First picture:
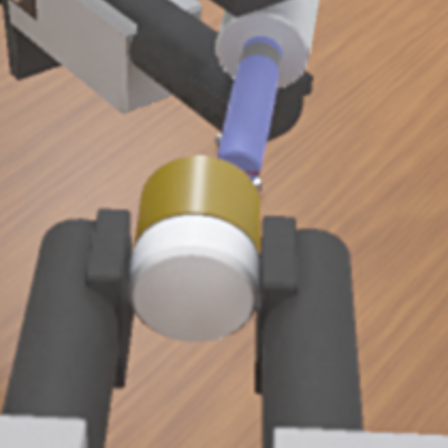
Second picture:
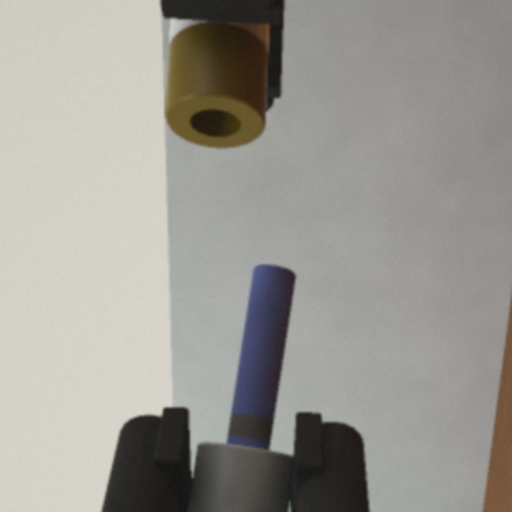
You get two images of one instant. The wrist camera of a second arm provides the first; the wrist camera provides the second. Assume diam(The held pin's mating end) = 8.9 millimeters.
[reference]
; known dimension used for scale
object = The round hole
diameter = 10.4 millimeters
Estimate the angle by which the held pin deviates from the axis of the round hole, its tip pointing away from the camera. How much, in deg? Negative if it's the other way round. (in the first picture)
7

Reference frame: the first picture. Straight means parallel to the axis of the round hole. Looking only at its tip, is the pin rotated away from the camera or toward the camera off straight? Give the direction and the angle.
Away from the camera, 7°
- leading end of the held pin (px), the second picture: x=275, y=270
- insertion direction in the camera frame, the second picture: [0.03, -0.99, 0.15]
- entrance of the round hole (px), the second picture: x=215, y=123
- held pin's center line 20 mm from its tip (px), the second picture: x=260, y=366
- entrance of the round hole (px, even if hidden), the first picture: x=200, y=203
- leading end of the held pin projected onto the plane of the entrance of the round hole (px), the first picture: x=234, y=264
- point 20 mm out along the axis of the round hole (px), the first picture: x=205, y=135
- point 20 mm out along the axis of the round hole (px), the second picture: x=211, y=216
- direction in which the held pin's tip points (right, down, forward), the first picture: [-0.15, 0.74, -0.65]
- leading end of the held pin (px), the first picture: x=237, y=169
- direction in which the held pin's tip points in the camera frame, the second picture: [0.15, -0.99, 0.04]

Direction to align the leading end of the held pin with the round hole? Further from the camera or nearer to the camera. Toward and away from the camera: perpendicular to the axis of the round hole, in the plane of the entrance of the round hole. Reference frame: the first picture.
nearer

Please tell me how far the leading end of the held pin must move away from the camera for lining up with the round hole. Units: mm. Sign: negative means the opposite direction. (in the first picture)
-13

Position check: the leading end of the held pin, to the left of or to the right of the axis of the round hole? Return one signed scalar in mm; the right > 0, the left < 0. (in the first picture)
6

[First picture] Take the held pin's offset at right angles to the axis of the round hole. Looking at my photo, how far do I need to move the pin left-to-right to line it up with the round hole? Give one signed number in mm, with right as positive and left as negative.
-6 mm
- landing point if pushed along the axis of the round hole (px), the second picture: x=279, y=142

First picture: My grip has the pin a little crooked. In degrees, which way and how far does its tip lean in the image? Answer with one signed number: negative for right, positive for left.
6°

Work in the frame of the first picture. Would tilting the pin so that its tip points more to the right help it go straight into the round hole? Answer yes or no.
yes

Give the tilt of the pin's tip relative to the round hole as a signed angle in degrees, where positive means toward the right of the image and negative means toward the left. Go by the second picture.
+6°
